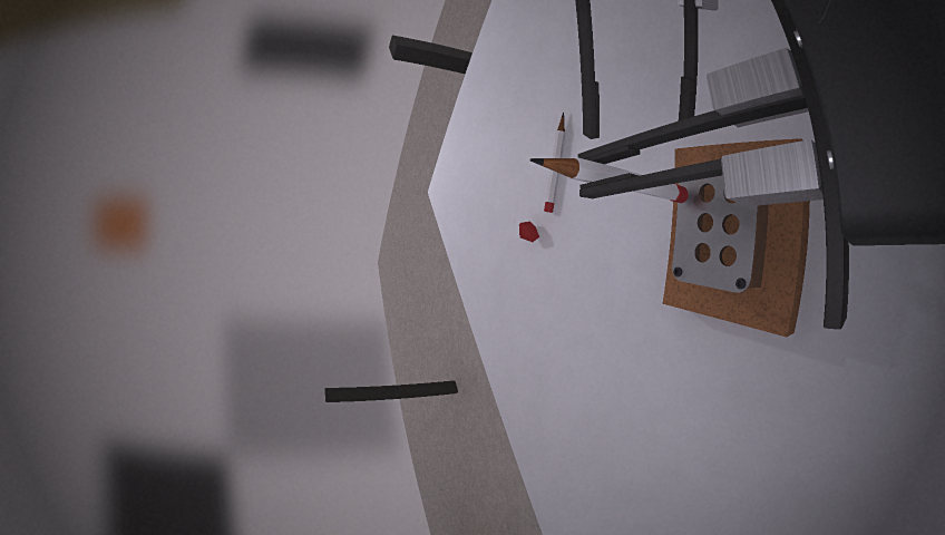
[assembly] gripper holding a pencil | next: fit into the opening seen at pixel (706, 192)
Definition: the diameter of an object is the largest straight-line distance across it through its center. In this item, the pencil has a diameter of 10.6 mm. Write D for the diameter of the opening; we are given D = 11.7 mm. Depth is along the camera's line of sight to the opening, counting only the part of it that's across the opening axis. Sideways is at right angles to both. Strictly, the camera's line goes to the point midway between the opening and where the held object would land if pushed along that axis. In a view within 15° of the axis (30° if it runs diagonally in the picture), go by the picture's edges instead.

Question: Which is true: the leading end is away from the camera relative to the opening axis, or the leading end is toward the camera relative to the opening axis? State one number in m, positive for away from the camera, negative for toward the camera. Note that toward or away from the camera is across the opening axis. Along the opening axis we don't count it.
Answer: 0.0144

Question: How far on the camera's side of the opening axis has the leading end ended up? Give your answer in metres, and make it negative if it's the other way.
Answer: -0.0144

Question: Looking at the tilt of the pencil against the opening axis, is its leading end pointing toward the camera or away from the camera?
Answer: Away

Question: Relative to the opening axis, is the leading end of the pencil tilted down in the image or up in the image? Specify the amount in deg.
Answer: 1° up

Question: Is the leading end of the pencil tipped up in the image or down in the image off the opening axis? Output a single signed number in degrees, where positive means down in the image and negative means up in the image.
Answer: -1

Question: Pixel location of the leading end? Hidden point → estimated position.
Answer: (681, 194)

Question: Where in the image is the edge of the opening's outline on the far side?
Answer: (699, 190)

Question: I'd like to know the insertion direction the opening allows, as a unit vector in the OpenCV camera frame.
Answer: [0.91, 0.03, 0.41]

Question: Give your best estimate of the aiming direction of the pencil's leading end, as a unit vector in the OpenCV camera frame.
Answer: [0.90, 0.00, 0.44]

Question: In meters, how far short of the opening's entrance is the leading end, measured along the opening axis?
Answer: 0.0050 m

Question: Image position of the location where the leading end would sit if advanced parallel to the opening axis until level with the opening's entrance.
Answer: (685, 196)

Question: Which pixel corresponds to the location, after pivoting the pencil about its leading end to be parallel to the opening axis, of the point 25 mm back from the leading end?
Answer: (659, 187)
